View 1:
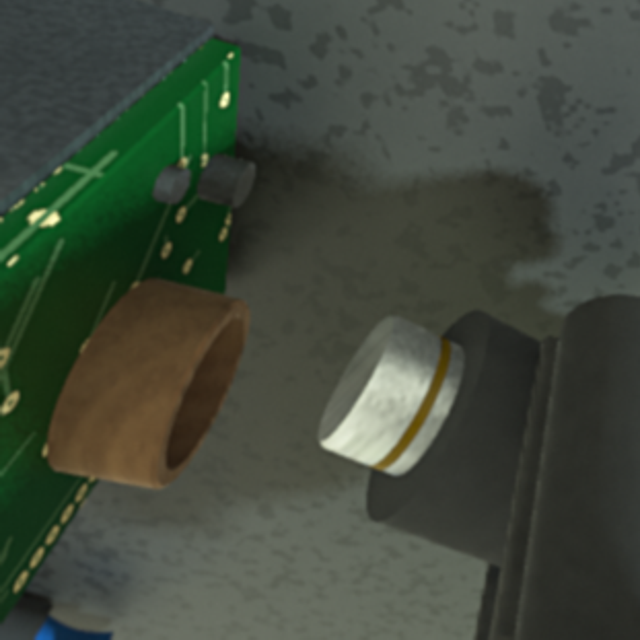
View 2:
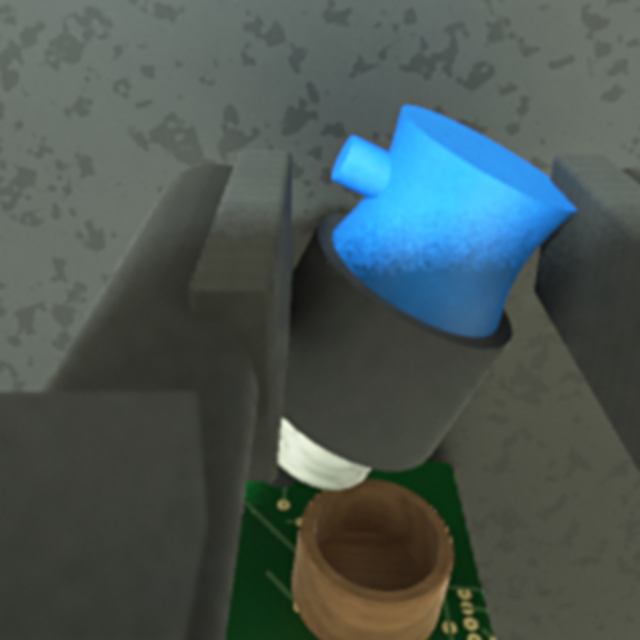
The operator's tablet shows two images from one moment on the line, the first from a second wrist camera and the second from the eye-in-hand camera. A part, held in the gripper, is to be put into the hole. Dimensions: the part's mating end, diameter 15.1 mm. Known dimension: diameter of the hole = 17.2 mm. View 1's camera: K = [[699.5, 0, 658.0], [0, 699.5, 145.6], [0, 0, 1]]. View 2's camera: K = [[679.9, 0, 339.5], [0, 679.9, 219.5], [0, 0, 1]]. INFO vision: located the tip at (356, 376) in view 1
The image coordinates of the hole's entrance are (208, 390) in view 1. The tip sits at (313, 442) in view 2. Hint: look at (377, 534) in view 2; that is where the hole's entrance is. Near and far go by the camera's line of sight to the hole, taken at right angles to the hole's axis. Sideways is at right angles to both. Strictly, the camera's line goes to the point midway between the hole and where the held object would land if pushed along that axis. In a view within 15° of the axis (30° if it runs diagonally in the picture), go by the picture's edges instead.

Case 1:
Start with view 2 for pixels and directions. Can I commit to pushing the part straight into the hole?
No. Tilt the part's tail end 18.7° left and 3.7° towards the camera, pivoting on its tip. Shift the part 10 mm right and 3 mm away from the camera. Then push it straight in.

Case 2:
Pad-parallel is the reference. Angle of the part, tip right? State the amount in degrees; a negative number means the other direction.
-25.8
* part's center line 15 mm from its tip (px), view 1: (472, 427)
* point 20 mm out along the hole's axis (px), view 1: (383, 427)
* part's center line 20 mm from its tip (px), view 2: (390, 316)
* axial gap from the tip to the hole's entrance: 16 mm
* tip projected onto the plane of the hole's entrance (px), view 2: (298, 535)
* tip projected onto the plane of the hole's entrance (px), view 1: (205, 341)
